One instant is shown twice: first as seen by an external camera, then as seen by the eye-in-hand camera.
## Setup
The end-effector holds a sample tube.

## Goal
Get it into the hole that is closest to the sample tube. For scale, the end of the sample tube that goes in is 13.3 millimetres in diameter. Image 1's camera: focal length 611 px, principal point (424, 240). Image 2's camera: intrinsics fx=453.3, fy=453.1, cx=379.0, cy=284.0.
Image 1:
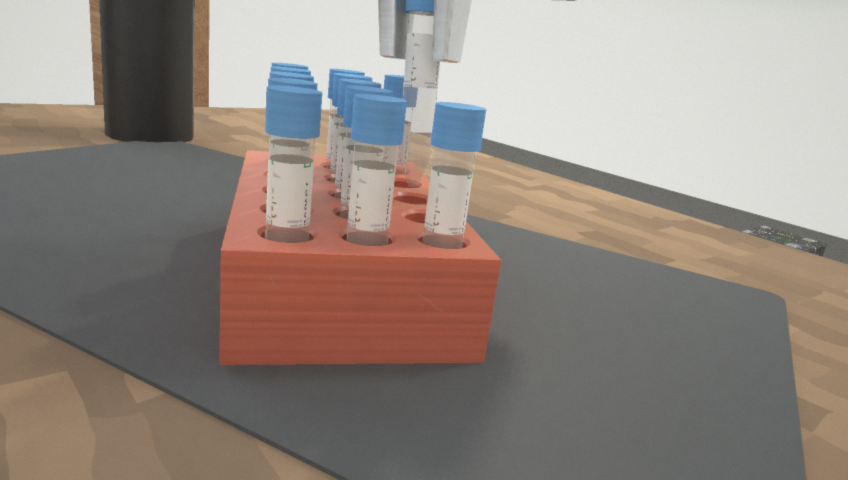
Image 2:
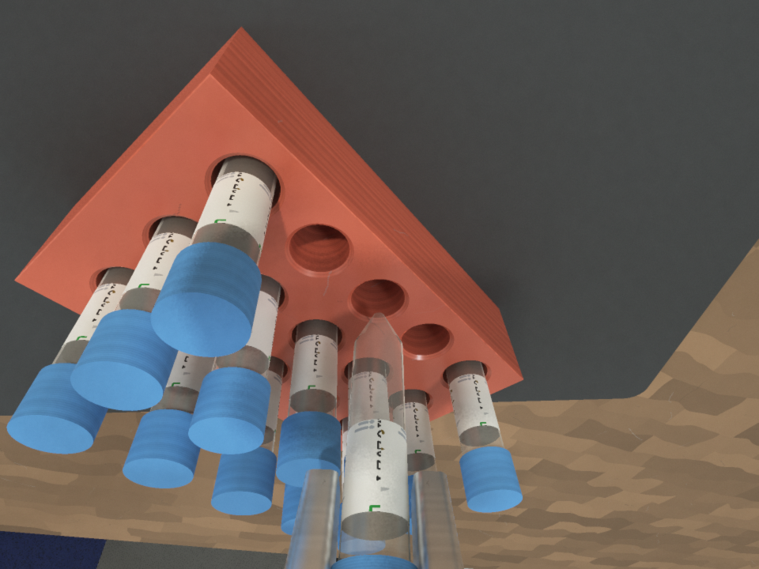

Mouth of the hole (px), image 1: (412, 198)
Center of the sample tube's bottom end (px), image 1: (412, 186)
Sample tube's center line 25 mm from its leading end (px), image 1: (417, 124)
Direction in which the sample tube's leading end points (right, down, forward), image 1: [-0.08, 0.97, 0.25]
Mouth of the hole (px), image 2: (378, 302)
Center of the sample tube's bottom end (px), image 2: (378, 316)
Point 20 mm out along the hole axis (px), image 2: (382, 354)
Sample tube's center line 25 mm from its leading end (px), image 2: (377, 385)
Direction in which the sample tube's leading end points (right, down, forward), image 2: [0.01, -0.64, 0.77]
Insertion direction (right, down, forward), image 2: [-0.05, -0.68, 0.74]
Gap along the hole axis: 5.0 mm
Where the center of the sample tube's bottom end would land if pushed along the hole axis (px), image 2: (377, 304)
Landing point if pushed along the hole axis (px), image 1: (411, 198)
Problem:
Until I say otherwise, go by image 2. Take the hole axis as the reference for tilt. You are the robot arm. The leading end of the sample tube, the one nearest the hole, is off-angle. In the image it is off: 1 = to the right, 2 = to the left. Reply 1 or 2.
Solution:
1
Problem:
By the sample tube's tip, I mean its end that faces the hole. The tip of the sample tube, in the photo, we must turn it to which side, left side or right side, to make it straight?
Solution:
left
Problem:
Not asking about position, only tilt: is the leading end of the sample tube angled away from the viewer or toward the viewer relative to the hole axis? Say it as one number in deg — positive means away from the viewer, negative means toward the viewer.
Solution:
3
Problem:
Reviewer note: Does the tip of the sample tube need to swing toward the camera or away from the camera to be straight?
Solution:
The tip needs to swing 3° toward the camera.
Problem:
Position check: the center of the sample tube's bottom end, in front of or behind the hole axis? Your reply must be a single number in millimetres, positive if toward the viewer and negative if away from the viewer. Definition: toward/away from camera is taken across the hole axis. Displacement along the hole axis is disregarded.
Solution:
-1.0
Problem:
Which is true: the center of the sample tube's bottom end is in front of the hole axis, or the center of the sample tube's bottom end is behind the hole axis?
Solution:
Behind
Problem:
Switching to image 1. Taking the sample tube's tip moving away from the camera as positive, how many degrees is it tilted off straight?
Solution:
-4°
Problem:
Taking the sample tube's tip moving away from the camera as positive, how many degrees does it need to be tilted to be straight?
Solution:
4°
